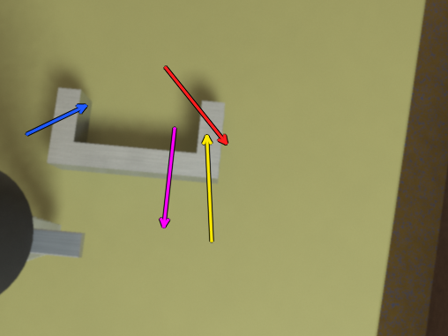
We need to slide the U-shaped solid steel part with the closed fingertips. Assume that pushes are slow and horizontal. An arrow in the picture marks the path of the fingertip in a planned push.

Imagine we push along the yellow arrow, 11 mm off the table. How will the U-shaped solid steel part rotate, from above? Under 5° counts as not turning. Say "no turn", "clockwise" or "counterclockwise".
counterclockwise
